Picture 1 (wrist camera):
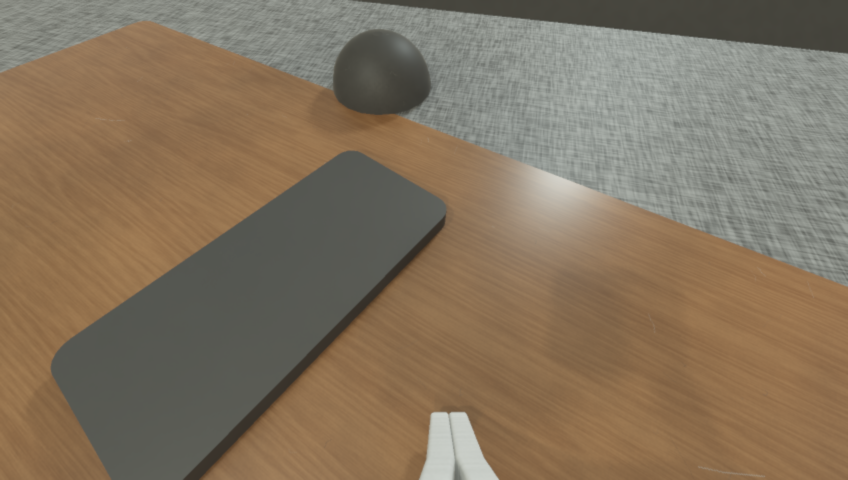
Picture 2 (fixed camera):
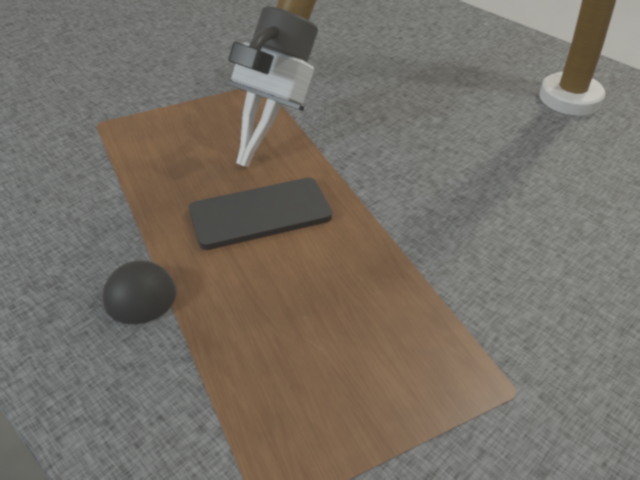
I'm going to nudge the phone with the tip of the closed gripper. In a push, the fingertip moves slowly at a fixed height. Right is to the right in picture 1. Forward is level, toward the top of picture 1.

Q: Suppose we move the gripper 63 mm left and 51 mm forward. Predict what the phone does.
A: It slides along with almost no turn.

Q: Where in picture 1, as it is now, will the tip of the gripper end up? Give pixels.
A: (299, 295)

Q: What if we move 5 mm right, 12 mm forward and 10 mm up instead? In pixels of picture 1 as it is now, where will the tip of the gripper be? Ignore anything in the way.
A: (463, 384)
